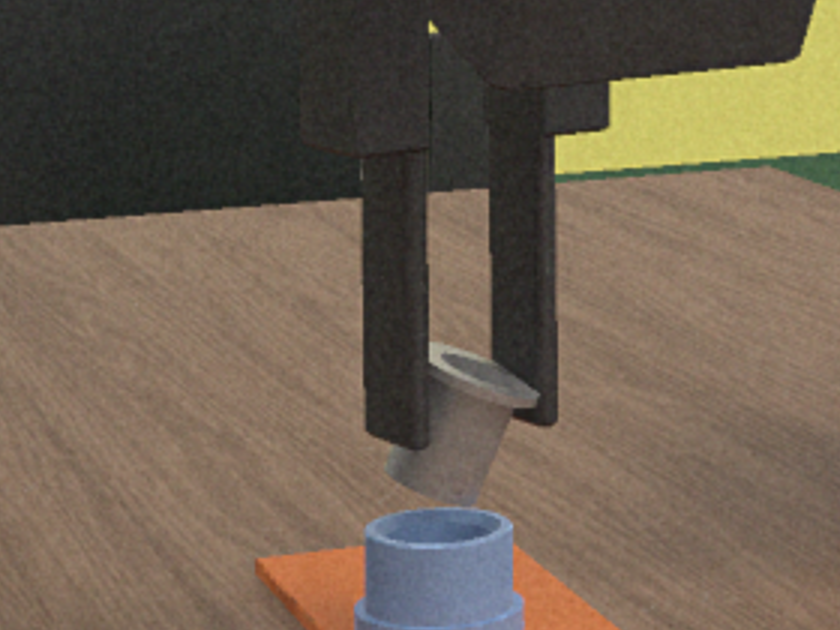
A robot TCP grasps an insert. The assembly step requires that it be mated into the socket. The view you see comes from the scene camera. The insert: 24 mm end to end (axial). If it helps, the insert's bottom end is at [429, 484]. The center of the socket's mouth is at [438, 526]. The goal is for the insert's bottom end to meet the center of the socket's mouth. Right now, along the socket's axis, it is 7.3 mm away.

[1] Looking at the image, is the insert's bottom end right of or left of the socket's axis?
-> Left
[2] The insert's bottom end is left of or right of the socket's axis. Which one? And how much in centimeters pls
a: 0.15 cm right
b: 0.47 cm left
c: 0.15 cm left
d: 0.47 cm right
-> c
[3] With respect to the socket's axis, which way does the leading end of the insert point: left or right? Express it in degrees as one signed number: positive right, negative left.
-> -23
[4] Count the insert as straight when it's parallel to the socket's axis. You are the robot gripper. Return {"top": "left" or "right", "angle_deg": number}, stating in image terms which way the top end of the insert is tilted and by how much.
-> {"top": "right", "angle_deg": 23}
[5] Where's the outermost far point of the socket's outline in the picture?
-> [437, 512]
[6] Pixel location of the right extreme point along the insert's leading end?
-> [475, 501]
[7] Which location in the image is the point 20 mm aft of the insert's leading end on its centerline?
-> [469, 387]
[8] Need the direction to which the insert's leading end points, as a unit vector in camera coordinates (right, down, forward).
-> [-0.38, 0.92, 0.01]
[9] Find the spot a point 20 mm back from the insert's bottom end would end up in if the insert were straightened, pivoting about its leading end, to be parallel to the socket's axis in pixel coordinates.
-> [428, 380]
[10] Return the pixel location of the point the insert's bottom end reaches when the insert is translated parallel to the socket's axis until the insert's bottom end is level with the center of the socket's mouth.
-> [430, 522]
